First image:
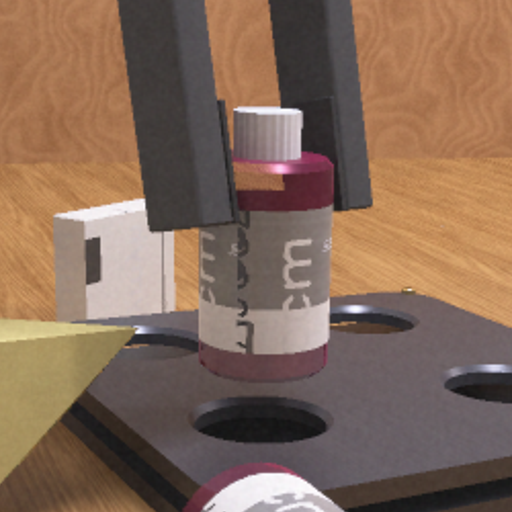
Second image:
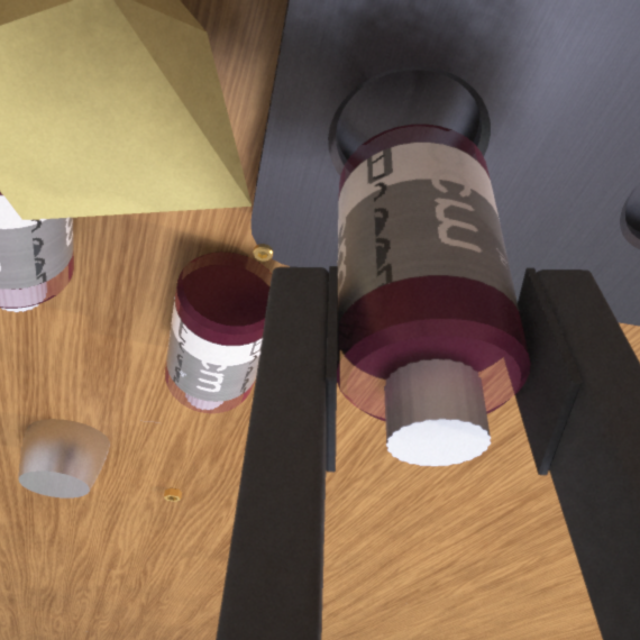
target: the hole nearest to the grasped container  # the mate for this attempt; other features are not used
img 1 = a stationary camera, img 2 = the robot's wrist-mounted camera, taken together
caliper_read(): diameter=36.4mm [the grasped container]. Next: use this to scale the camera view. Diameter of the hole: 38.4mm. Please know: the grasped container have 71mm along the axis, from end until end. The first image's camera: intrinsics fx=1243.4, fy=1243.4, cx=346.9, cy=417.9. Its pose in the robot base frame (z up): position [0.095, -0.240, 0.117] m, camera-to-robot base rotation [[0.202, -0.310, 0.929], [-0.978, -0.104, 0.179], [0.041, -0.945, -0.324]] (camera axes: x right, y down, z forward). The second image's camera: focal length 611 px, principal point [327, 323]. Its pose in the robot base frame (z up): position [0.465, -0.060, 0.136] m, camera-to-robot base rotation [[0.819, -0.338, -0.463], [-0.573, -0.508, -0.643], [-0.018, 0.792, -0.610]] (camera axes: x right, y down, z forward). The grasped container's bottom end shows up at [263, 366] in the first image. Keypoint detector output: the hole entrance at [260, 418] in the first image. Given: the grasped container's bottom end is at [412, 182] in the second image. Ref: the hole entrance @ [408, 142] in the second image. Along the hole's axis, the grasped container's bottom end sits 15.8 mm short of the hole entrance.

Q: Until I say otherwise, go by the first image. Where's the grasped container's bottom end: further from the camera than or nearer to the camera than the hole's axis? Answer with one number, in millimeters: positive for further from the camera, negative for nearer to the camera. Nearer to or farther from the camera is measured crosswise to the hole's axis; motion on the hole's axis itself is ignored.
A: -0.3
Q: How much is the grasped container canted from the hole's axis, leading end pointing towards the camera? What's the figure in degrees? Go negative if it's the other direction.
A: 0
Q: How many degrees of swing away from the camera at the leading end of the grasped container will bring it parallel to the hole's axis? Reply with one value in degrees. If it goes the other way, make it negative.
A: 0
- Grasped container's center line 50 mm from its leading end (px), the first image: [266, 189]
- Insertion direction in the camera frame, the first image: [-0.04, 0.95, 0.32]
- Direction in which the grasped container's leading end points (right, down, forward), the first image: [-0.04, 0.94, 0.33]
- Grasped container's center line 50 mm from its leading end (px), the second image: [428, 347]
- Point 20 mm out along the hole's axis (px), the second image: [413, 192]
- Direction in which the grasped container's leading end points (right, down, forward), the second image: [0.02, -0.79, 0.61]
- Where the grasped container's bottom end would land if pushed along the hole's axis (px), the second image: [408, 143]
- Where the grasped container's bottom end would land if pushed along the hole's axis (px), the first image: [261, 418]
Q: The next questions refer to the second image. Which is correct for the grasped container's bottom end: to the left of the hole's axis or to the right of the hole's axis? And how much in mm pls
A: Left, 0.1 mm
